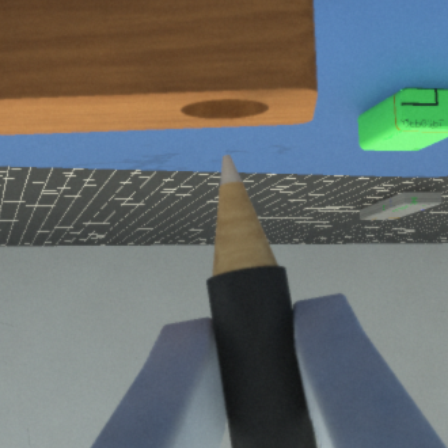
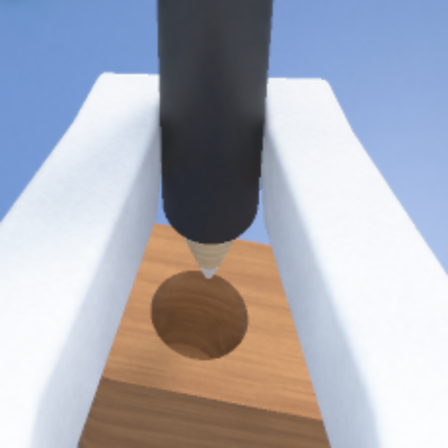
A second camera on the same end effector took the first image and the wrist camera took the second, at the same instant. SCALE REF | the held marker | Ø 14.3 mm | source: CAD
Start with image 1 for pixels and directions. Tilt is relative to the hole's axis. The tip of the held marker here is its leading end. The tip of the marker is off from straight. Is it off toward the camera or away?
away

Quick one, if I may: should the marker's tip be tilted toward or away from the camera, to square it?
Toward

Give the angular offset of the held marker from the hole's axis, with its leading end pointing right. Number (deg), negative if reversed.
-7

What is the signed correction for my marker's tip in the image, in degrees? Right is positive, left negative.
7°

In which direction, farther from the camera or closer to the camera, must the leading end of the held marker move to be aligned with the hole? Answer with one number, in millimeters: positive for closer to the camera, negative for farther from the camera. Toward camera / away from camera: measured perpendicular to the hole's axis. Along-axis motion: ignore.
+2.1
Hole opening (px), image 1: [224, 109]
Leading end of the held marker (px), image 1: [226, 156]
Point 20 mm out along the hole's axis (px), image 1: [227, 217]
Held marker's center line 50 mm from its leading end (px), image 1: [272, 435]
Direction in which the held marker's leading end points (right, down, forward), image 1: [-0.16, -0.94, 0.30]
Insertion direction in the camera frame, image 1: [-0.03, -0.98, 0.20]
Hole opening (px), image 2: [199, 314]
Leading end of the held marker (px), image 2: [208, 274]
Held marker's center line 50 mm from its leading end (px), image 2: [212, 90]
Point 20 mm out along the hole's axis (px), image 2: [218, 243]
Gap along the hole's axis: 8.4 mm
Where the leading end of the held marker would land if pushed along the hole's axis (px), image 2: [200, 302]
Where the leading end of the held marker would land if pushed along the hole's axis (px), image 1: [225, 111]
